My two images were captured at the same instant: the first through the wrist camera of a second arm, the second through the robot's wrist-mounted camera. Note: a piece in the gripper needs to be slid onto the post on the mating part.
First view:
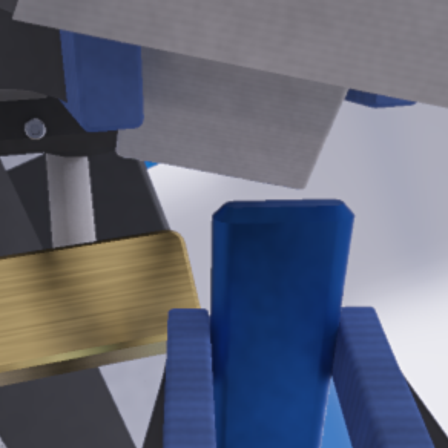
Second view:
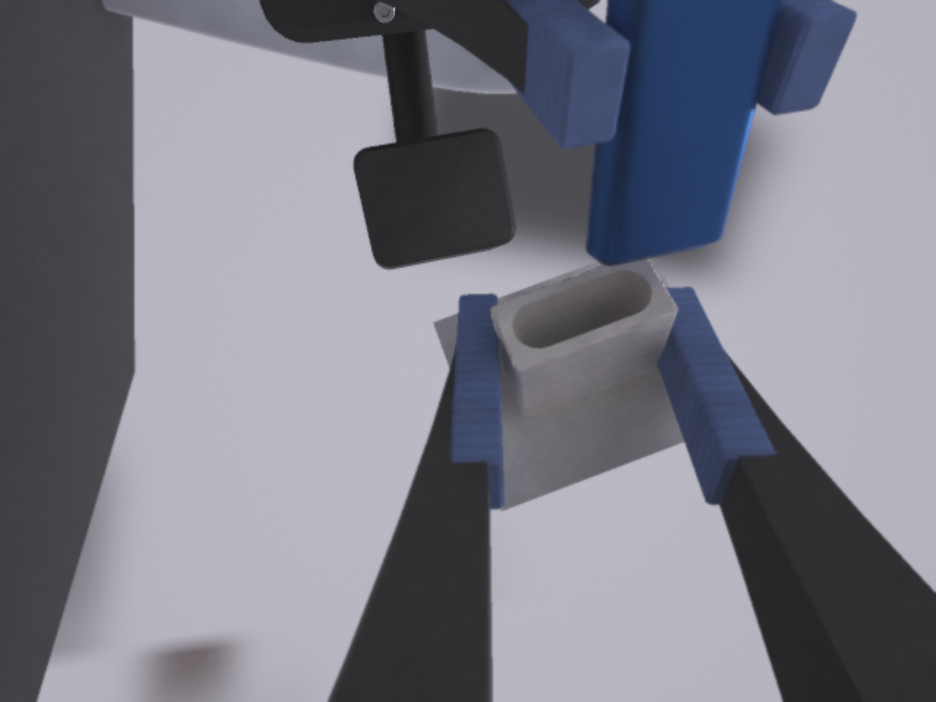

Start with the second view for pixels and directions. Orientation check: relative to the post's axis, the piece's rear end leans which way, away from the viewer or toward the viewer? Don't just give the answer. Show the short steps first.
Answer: Leading end at x=581, y=308
30 mm back along its center line: x=577, y=392
If it were straight, that would be at x=568, y=454
The difference has a component of 52.0 px away from the viewer
At about 4.19 px/mm, that's 52.0 / 4.19 = 12.4 mm
Its rear end leans asin(12.4 / 30) = 24° that way, so its leading end points toward the viewer
=> Away
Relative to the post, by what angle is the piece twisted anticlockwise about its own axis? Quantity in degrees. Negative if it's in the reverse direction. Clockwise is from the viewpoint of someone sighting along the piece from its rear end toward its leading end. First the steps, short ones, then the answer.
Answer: Across its leading end, its midline runs from x=501, y=338 to x=661, y=278
Matched to the post, that would run from x=501, y=337 to x=661, y=279
So it's rolled about 1° clockwise
=> -1
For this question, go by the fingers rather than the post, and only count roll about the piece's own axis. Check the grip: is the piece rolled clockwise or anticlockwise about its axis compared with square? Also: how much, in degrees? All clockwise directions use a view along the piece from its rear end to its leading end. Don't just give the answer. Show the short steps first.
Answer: Across its leading end, its midline runs from x=501, y=338 to x=661, y=278
Square in the fingers, that would run from x=496, y=315 to x=670, y=301
So it's rolled about 18° clockwise
=> Clockwise, 18°
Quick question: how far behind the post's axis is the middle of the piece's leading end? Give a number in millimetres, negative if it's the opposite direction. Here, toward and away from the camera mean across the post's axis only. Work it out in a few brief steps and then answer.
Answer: The second view: leading end at x=581, y=308, post at x=652, y=250
The first view: leading end at x=212, y=148, post at x=283, y=203
Let g be the gap along the axis, d the offset away from the second view's camera, and s the offset to the right in the second view
s ≈ -8.0 mm
In the second view it looks 8.5 mm out along the axis: 0.87 g - 0.49 d - 0.03 s = 8.5
In the first view it looks -9.0 mm across the axis (right is positive): 0.64 d + 0.77 s = -9.0
Solving: g = 7.0 mm, d = -4.4 mm
=> -4.4
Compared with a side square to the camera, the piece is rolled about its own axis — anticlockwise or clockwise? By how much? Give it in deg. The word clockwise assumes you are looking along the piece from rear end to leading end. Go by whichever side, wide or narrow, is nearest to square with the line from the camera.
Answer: Clockwise, 26°
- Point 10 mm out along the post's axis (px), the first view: x=290, y=118
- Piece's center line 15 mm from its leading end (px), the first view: x=246, y=18
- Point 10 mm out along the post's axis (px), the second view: x=641, y=314
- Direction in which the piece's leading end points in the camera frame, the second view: [-0.14, -0.42, -0.90]
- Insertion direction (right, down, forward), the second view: [-0.05, -0.76, -0.65]
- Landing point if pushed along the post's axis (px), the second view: x=585, y=263
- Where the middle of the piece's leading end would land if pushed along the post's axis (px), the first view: x=211, y=204
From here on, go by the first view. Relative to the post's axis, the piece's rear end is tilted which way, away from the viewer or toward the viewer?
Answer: Toward
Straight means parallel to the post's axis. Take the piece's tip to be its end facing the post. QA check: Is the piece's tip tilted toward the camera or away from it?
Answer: The tip is tilted 20° away from the camera.
